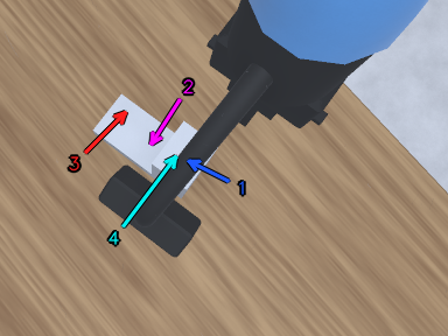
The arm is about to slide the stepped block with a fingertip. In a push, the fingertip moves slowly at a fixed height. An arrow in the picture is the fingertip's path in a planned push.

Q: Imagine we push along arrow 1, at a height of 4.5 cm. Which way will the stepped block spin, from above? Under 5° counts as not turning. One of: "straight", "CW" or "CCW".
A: straight
